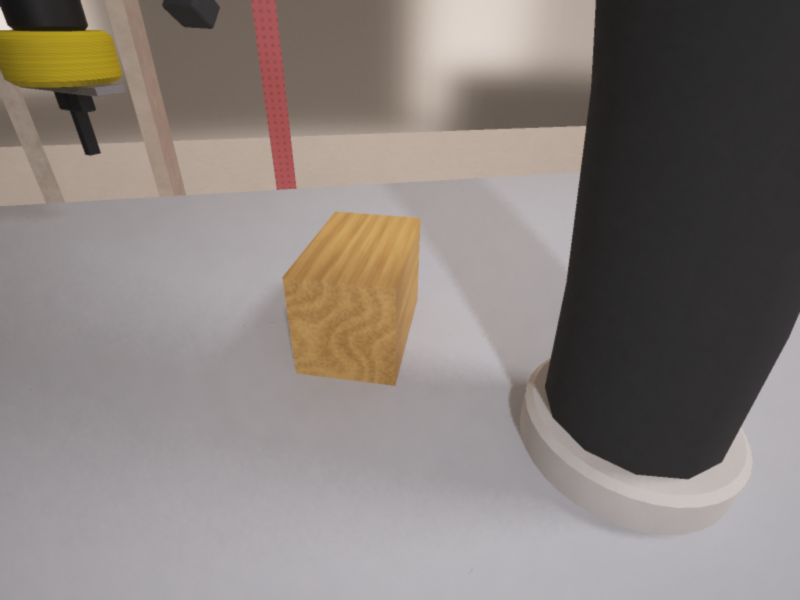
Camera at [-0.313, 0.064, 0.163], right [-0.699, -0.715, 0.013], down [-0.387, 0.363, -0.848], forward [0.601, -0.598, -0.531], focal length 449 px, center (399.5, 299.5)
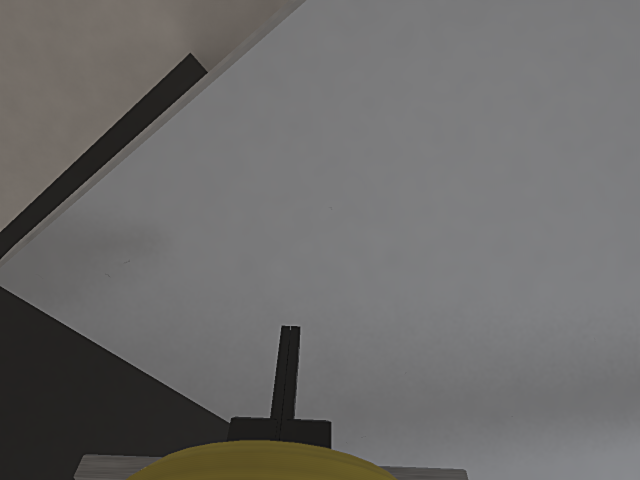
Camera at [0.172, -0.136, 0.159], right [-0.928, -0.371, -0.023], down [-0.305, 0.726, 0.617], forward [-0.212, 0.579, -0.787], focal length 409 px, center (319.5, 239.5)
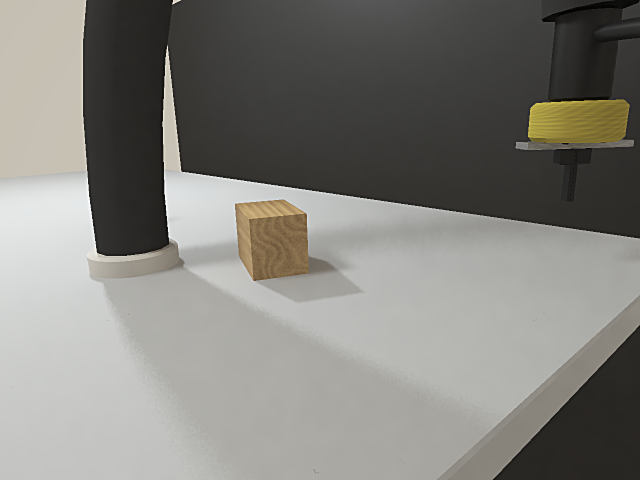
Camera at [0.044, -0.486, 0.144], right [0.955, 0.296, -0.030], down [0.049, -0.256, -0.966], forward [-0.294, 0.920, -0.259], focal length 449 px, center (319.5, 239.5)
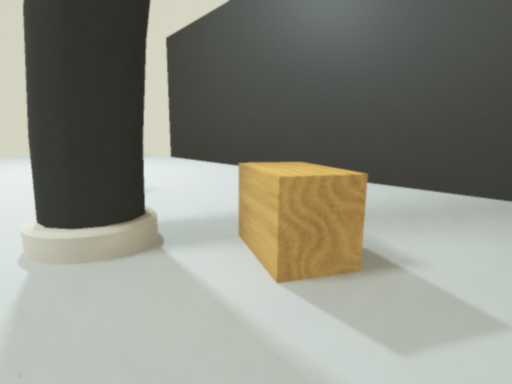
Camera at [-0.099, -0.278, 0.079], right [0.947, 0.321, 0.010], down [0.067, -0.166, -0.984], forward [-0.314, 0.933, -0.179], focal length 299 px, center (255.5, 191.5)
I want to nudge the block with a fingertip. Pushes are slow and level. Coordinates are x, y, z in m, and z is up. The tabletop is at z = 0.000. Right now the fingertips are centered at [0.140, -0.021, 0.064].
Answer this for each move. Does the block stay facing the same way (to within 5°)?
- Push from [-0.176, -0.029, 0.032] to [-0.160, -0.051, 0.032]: Yes
